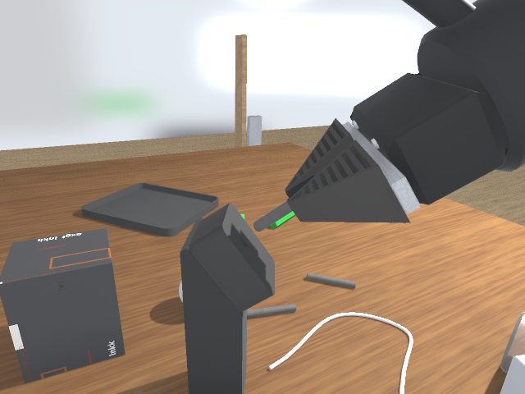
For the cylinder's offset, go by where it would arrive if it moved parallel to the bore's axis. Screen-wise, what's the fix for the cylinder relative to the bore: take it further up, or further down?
Take it further down on the screen.

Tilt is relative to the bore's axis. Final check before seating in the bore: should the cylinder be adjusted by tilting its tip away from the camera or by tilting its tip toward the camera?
It should be adjusted by tilting its tip 7° toward the camera.

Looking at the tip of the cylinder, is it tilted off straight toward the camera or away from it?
Away
